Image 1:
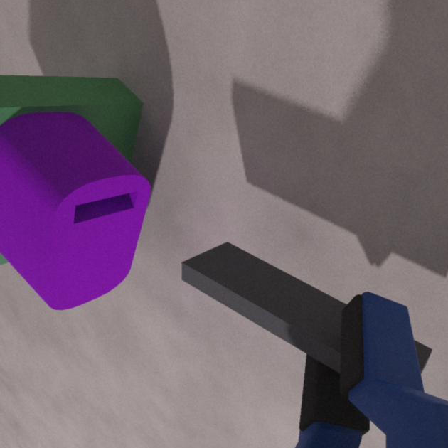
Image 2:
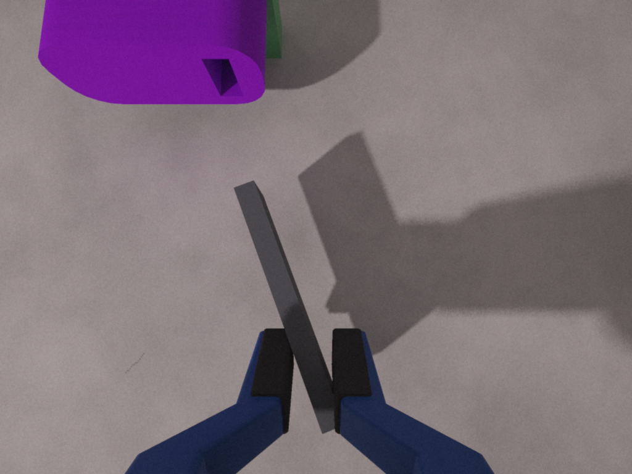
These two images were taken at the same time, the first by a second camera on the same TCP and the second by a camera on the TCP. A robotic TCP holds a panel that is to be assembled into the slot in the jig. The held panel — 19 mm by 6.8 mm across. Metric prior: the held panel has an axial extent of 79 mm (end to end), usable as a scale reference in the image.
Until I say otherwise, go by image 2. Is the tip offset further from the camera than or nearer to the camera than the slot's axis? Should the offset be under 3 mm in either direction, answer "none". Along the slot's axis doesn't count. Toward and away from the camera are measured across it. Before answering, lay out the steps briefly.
Image 2: tip at [249, 191], slot at [224, 79]
Image 1: tip at [205, 259], slot at [107, 206]
Let g be the gap along the axis, d the offset away from image 2's camera, and s the offset to the right in image 2
s ≈ 9.9 mm
In image 2 it looks 34.1 mm out along the axis: 0.84 g + 0.54 d - 0.02 s = 34.1
In image 1 it looks 10.4 mm across the axis (right is positive): 0.68 d + 0.74 s = 10.4
Solving: g = 37.9 mm, d = 4.5 mm
Answer: further

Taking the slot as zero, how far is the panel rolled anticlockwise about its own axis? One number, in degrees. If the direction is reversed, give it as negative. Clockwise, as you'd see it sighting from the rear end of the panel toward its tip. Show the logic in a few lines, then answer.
Across its tip, its midline runs from [240, 195] to [258, 188]
Matched to the slot, that would run from [240, 195] to [258, 188]
So it's rolled about 0°
Answer: 0

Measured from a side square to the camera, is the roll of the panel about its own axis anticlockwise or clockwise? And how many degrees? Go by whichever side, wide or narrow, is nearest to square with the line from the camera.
anticlockwise, 6°

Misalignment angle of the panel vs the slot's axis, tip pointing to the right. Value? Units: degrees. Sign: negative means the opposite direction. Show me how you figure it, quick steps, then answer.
Tip at [249, 191]
50 mm back along its center line: [300, 329]
If it were straight, that would be at [245, 340]
The difference has a component of 53.7 px to the right
At about 3.07 px/mm, that's 53.7 / 3.07 = 17.5 mm
Its rear end leans asin(17.5 / 50) = 20° that way, so its tip points to the left
Answer: -20

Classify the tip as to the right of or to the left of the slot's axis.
right
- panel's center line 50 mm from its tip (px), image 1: [330, 329]
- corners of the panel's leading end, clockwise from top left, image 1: [181, 261], [227, 241], [226, 257], [181, 279]
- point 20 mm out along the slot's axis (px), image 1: [145, 246]
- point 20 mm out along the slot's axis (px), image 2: [221, 134]
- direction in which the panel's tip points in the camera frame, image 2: [-0.36, -0.93, 0.12]
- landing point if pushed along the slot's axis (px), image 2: [252, 91]
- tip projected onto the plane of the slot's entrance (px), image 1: [131, 184]

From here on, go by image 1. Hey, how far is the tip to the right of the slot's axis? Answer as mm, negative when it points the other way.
10.6

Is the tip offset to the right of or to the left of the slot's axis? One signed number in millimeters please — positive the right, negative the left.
10.6
